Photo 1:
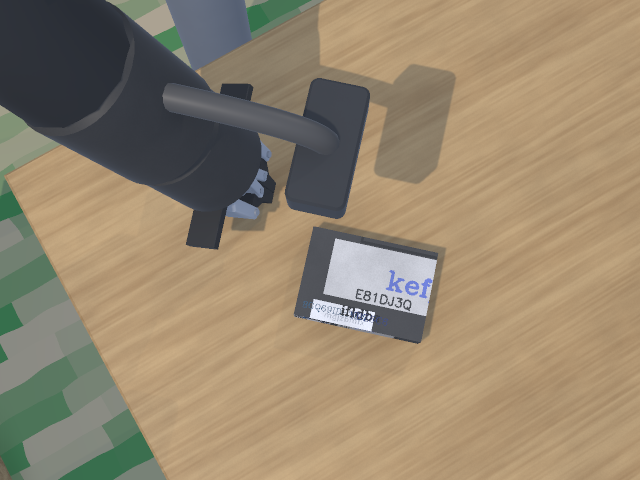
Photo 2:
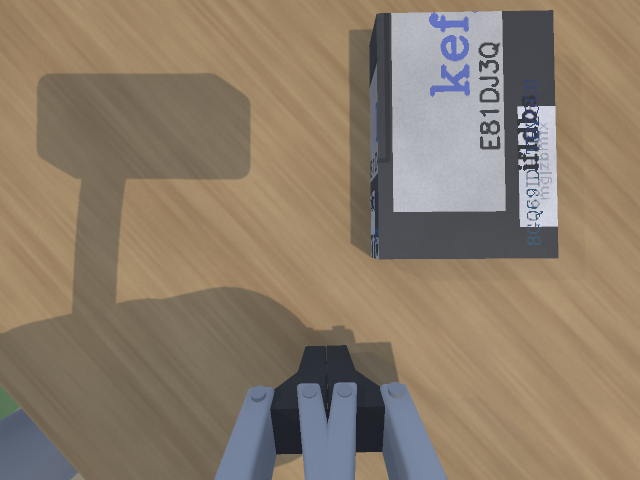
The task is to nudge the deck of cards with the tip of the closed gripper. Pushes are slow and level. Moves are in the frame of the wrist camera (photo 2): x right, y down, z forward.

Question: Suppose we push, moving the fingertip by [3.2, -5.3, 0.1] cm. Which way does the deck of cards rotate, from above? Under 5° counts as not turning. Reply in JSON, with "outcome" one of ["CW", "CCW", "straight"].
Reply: {"outcome": "straight"}

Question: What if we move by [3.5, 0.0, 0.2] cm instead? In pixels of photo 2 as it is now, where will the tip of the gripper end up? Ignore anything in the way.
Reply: [417, 364]
